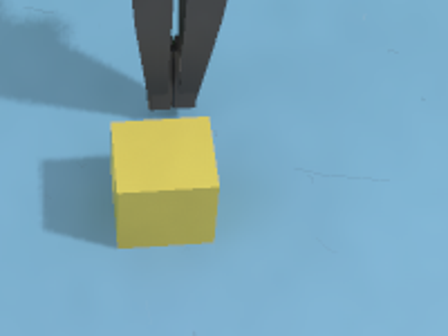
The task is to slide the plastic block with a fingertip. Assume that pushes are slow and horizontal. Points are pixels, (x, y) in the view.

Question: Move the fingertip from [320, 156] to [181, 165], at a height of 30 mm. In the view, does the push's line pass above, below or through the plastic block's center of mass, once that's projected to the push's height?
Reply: Through it

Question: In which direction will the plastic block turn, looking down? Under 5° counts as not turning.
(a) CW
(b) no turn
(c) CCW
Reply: b
